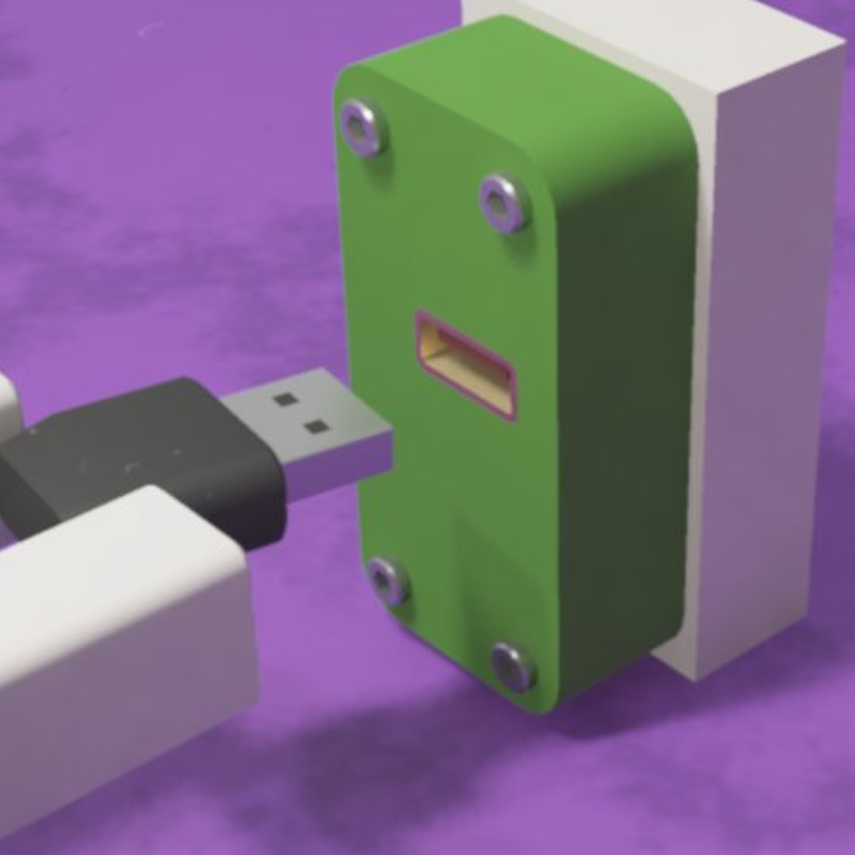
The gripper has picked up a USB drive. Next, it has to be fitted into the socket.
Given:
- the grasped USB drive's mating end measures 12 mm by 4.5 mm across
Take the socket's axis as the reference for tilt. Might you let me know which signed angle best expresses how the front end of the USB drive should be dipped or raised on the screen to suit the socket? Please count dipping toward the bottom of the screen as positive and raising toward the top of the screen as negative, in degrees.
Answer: -7°
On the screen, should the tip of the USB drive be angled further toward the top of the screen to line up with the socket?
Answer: Yes
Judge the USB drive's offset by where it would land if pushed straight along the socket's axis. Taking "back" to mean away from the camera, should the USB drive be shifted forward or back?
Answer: forward
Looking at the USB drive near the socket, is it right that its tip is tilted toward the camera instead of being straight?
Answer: Yes
